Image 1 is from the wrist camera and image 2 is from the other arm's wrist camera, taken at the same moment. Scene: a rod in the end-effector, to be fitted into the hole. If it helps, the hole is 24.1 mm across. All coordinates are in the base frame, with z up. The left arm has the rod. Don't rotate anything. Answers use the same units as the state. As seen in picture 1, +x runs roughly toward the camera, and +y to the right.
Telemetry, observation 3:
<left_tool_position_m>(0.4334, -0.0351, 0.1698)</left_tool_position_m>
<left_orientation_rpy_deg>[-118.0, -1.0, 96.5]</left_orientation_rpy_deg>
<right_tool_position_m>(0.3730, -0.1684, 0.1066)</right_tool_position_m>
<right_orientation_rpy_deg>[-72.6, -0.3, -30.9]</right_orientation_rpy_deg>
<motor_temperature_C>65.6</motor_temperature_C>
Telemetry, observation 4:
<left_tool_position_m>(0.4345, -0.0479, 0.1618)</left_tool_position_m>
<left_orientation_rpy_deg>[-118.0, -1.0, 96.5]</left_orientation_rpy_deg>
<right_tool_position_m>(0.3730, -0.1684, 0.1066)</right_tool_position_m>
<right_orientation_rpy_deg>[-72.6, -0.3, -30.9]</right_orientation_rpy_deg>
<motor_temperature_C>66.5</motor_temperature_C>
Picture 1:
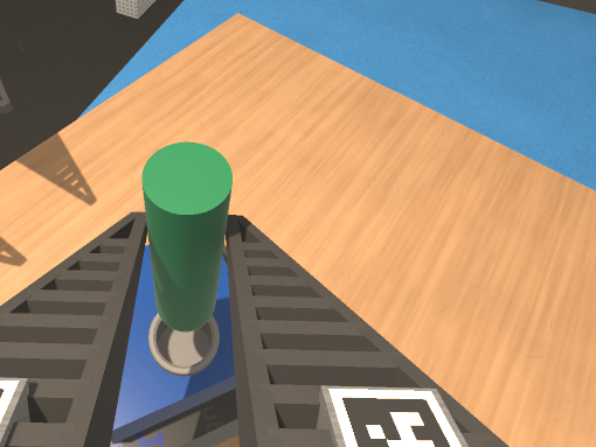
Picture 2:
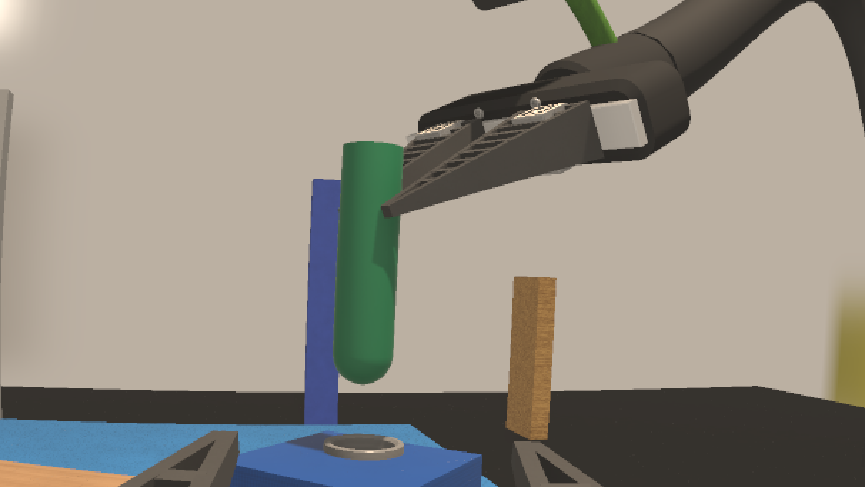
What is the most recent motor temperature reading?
66.5 C
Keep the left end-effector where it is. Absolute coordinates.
(0.4345, -0.0479, 0.1618)
